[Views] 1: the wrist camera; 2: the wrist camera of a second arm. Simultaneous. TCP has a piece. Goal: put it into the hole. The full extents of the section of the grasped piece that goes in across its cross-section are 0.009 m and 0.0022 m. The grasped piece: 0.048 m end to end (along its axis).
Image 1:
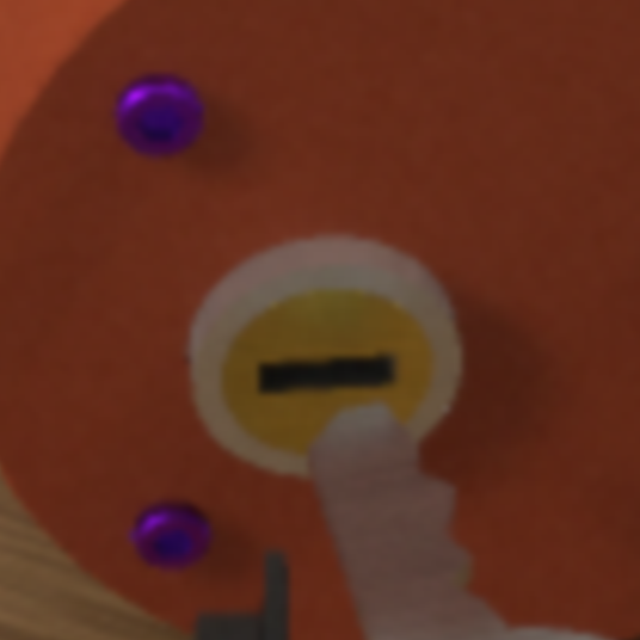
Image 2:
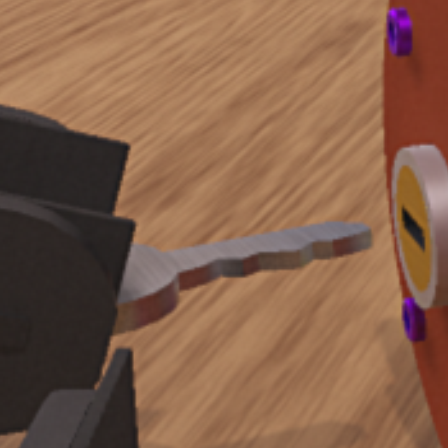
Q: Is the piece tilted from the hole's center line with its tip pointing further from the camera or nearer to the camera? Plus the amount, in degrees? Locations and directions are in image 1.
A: 1.5 deg nearer

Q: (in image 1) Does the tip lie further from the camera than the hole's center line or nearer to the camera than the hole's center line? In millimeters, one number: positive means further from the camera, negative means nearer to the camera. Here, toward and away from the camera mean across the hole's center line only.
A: -0.3

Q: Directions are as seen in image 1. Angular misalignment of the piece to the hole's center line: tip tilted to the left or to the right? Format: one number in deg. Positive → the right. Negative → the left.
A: -5.8

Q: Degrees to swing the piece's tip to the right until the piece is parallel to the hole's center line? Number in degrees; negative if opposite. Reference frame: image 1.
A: 5.8
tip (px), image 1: (363, 418)
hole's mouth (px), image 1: (327, 373)
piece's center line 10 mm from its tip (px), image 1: (398, 516)
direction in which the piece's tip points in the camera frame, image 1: [-0.21, -0.61, 0.76]
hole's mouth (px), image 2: (413, 228)
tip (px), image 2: (368, 235)
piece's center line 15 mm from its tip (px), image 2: (241, 259)
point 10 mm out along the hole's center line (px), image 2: (329, 240)
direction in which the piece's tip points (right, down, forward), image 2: [0.92, -0.17, 0.36]
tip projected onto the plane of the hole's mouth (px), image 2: (417, 228)
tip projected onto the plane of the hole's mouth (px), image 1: (352, 365)

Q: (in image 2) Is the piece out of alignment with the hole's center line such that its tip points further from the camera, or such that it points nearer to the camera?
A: further

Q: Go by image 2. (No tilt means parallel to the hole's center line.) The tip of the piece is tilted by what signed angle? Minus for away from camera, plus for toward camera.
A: -5.4°
